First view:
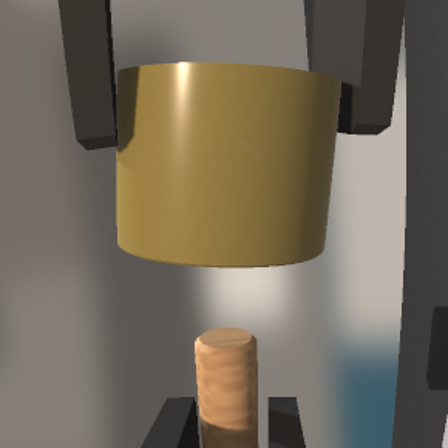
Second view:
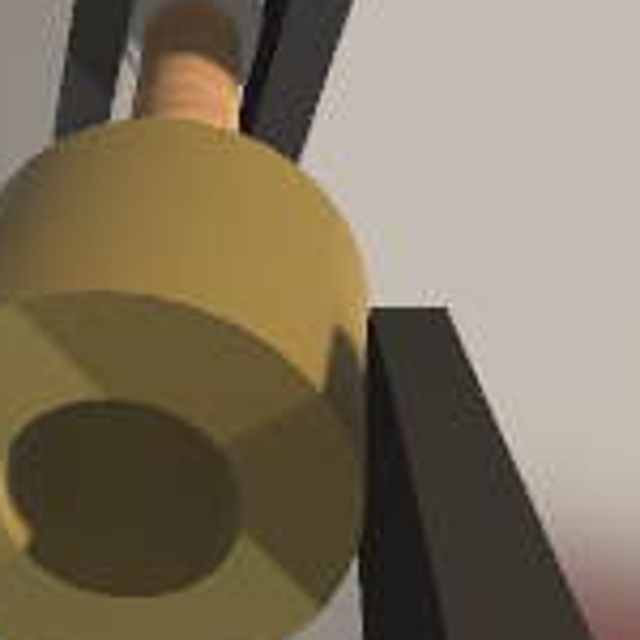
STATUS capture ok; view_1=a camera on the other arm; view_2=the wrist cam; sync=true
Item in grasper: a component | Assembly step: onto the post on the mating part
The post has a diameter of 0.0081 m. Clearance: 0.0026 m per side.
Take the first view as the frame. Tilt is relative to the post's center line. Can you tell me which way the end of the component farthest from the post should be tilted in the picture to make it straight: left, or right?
Left
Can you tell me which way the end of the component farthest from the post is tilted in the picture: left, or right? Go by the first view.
Right
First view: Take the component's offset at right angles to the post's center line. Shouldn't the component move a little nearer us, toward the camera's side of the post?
Yes
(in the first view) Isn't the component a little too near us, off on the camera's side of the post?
No
